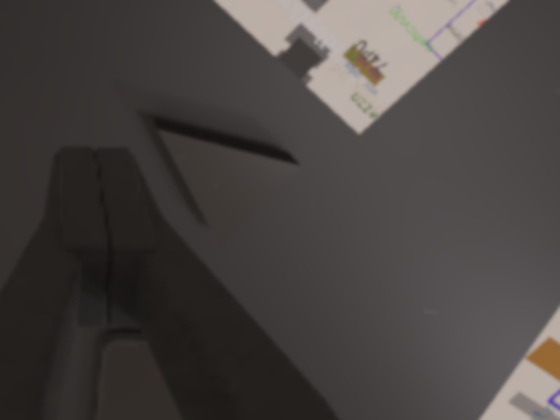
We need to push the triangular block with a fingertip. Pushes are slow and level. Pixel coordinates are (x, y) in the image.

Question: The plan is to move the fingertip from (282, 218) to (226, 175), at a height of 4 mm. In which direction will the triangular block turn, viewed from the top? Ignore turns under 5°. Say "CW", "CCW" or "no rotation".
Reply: no rotation

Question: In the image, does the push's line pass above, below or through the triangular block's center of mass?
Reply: Through it
